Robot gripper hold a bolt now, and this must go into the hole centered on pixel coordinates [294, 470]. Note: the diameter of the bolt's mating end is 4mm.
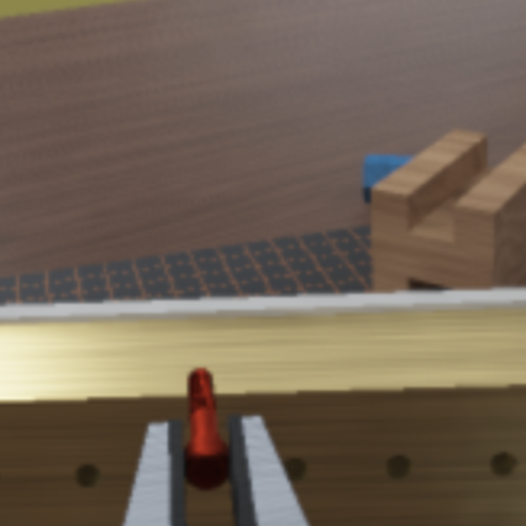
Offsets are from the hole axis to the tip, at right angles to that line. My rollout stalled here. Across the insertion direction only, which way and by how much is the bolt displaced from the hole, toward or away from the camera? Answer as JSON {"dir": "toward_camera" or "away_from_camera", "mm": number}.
{"dir": "toward_camera", "mm": 22}
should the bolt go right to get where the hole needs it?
yes
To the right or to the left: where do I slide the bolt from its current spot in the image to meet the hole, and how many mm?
To the right, 15 mm
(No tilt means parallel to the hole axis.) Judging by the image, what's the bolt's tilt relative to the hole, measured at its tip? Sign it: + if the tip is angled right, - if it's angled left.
-6°
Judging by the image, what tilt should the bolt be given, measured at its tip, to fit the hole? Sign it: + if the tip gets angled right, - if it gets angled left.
6°
